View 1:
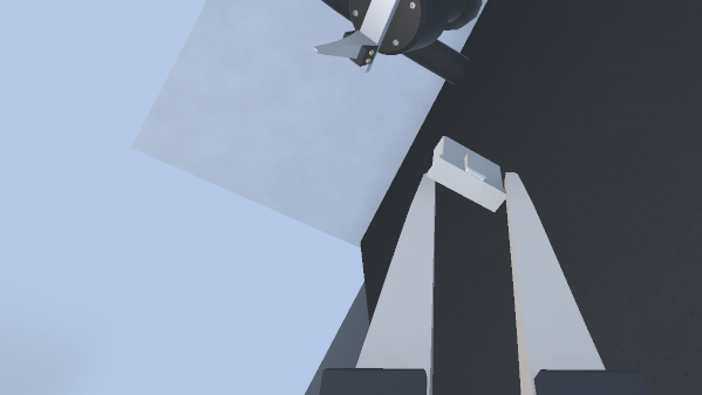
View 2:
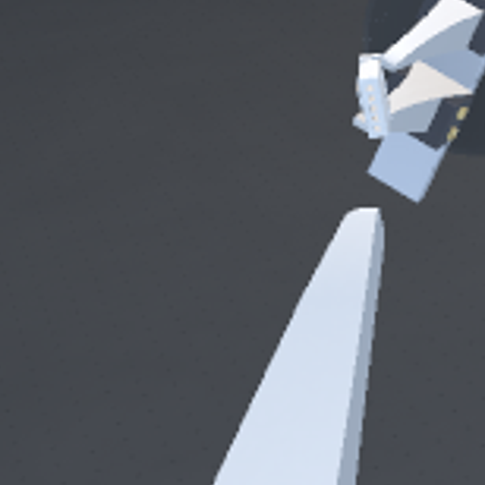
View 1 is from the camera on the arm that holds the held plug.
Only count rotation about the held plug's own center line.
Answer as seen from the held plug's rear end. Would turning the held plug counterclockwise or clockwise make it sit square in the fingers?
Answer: counterclockwise
